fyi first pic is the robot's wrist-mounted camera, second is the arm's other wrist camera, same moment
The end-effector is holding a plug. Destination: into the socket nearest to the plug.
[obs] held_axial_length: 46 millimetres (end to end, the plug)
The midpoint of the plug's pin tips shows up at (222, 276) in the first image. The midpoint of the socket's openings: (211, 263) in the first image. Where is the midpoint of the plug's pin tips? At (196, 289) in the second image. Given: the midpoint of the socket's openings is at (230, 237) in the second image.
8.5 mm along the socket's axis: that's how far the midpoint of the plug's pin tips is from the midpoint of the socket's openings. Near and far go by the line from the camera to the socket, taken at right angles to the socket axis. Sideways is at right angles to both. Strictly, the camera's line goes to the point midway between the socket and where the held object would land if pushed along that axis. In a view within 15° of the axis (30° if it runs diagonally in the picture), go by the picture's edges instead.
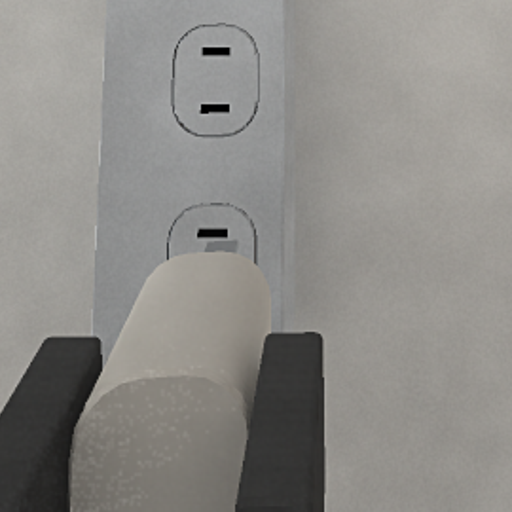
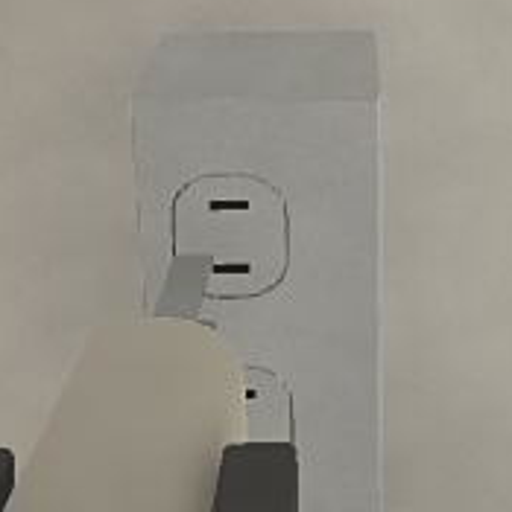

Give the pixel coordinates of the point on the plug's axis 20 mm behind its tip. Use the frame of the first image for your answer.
(202, 349)
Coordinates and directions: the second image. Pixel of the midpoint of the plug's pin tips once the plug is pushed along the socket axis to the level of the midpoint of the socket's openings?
(205, 249)
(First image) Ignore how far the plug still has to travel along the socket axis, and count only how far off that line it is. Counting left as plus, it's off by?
-3 mm
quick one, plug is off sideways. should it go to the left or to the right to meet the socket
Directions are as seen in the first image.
to the left
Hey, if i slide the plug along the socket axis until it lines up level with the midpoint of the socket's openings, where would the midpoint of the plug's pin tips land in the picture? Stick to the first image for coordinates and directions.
(231, 252)
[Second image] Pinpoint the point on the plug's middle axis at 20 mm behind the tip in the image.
(159, 414)
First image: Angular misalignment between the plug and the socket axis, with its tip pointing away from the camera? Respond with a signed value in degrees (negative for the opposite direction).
2
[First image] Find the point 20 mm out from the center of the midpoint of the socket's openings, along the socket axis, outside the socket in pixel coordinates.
(184, 330)
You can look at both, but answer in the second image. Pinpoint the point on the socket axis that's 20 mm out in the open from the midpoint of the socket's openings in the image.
(210, 340)
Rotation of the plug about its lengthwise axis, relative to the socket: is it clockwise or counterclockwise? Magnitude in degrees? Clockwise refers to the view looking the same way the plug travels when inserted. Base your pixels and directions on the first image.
0°
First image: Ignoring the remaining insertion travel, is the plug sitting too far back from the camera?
No.
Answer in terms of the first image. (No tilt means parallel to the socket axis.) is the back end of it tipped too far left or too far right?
right
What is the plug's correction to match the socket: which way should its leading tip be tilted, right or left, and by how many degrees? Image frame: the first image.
Right, 3 degrees
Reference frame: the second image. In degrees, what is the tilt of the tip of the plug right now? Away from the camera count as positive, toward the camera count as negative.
-2°
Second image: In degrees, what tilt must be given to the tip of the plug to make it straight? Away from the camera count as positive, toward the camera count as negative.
+2°
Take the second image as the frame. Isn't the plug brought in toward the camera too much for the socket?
No
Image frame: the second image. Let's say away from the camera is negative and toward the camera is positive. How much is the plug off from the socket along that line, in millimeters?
-3 mm
